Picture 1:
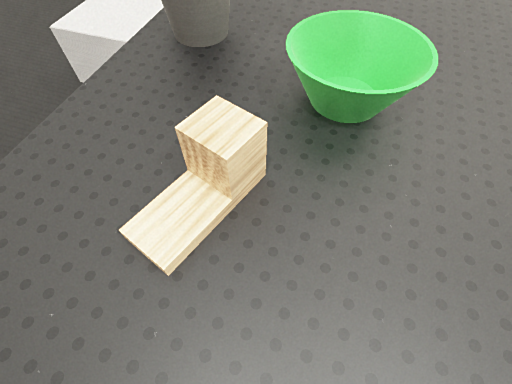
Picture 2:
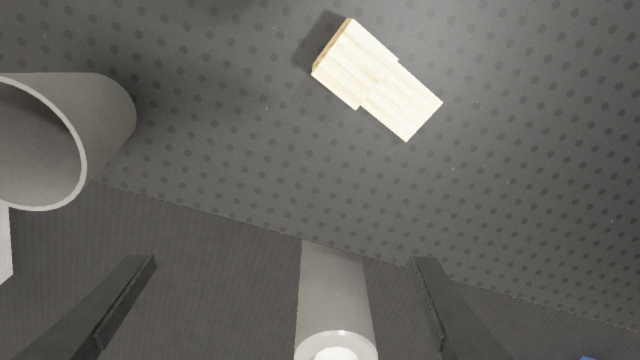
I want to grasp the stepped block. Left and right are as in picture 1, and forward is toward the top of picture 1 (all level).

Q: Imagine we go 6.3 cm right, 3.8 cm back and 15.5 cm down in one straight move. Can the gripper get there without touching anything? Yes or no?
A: Yes
